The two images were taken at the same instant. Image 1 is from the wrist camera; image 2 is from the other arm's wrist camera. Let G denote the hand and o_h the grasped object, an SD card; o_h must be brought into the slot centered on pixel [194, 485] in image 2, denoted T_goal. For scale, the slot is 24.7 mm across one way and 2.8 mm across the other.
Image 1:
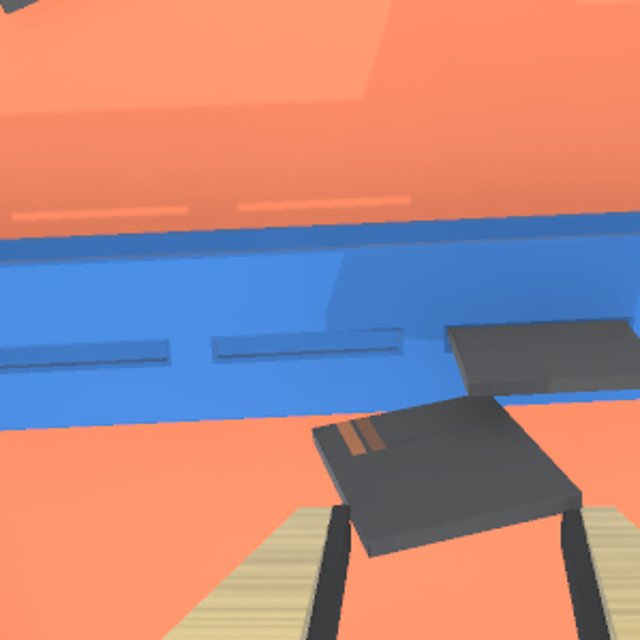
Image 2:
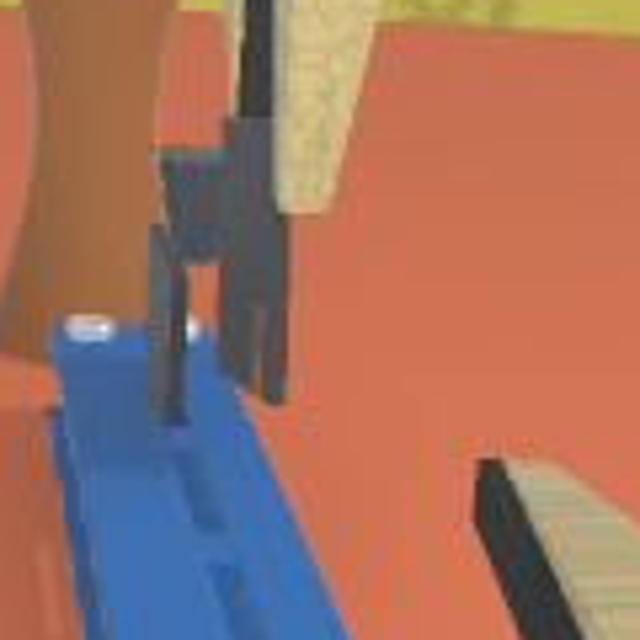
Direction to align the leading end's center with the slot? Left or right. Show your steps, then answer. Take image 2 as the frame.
Leading end at (248, 387), slot at (194, 485)
Gap along the axis ≈ 7.6 mm
Pushed straight in, it lands at (244, 445)
Its miss has a component of 46.6 px right
Scale that way ≈ 8.45 px/mm
Offset = 46.6 / 8.45 = 5.5 mm
Answer: left
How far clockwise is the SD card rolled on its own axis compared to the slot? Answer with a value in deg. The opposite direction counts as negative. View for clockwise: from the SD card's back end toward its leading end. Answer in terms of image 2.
-5
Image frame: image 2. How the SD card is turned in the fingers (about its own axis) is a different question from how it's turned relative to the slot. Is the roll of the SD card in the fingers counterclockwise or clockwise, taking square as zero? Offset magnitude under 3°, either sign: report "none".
counterclockwise
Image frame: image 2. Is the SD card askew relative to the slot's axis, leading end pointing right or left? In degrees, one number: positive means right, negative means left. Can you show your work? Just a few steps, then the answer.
Leading end at (248, 387)
30 mm back along its center line: (255, 136)
If it were straight, that would be at (263, 142)
The difference has a component of 8.1 px left
At about 8.54 px/mm, that's 8.1 / 8.54 = 0.9 mm
Its back end leans asin(0.9 / 30) = 2° that way, so its leading end points right
Answer: 2
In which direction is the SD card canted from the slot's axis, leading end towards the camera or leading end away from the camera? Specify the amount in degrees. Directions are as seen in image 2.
towards, 10°
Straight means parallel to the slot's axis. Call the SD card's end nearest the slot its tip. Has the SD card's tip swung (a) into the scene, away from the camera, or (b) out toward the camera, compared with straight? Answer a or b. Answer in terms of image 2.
b
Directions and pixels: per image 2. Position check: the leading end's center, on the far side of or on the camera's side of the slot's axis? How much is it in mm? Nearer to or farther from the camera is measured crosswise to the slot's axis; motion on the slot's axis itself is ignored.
far side, 13.1 mm
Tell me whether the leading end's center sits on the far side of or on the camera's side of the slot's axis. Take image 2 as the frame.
far side
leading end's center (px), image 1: (401, 416)
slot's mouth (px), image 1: (307, 345)
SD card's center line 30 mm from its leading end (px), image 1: (471, 517)
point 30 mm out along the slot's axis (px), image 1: (306, 433)
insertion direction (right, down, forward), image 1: [-0.05, -0.34, 0.94]
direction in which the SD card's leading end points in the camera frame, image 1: [-0.23, -0.33, 0.92]
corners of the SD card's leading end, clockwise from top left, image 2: (215, 371), (231, 370), (285, 405), (267, 405)
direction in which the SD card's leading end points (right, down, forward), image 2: [-0.01, 0.99, 0.11]
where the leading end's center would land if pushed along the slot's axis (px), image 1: (397, 395)
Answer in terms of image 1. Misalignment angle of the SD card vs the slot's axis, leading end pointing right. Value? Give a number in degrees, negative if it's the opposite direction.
-11
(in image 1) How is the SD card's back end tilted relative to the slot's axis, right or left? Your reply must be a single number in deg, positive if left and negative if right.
-11
